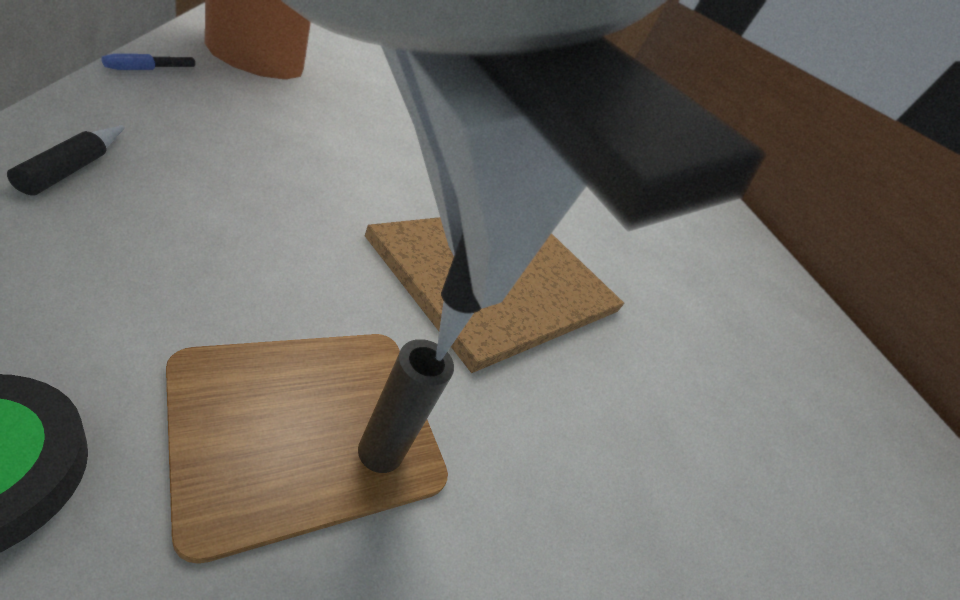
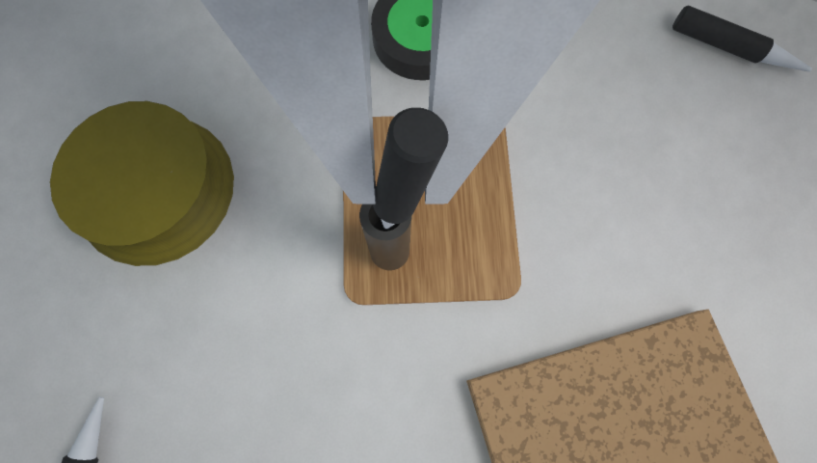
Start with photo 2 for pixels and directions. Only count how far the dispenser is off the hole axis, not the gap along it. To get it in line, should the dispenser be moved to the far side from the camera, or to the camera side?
To the far side from the camera, 4.0 mm.
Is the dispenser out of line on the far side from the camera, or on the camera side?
On the camera side, 4.0 mm.
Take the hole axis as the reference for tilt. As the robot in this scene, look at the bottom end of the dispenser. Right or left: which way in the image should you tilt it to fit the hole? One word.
right
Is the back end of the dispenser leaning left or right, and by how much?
Right, 7°
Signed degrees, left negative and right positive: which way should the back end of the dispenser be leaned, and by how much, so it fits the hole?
-7°
